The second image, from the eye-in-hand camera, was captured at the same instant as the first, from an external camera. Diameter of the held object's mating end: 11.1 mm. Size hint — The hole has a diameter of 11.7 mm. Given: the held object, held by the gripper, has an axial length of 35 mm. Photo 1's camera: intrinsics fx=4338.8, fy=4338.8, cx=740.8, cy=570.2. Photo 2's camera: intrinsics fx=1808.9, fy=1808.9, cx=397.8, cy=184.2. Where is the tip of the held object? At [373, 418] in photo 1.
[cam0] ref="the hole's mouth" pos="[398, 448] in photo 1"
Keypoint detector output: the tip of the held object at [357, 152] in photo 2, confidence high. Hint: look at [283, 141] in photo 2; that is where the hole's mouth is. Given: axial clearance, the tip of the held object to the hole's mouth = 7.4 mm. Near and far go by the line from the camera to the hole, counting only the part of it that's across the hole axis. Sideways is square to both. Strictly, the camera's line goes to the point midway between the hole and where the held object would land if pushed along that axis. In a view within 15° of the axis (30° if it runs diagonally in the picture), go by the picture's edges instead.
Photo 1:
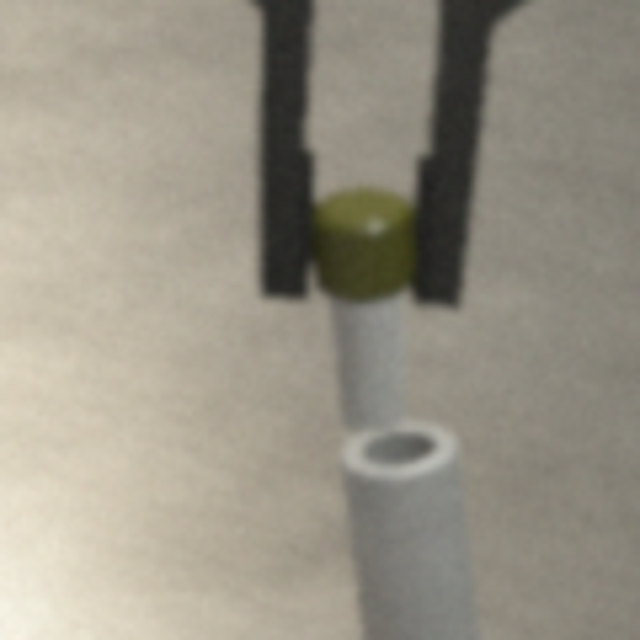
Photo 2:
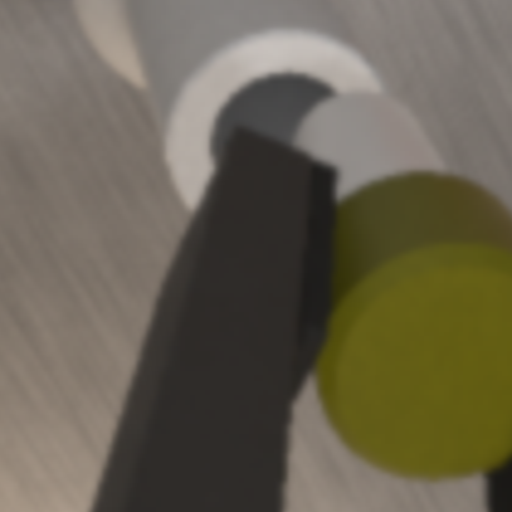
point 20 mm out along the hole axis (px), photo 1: [385, 332]
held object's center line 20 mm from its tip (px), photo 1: [366, 299]
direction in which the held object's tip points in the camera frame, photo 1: [0.01, 0.88, 0.48]
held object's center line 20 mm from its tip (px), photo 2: [404, 262]
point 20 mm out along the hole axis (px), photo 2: [332, 248]
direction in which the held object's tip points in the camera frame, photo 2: [-0.17, -0.37, 0.91]
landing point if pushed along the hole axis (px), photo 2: [338, 117]
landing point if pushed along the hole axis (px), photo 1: [378, 461]
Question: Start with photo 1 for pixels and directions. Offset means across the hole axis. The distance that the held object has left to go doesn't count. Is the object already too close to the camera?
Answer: Yes
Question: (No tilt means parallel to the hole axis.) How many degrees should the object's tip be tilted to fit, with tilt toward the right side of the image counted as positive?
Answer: 3.3°
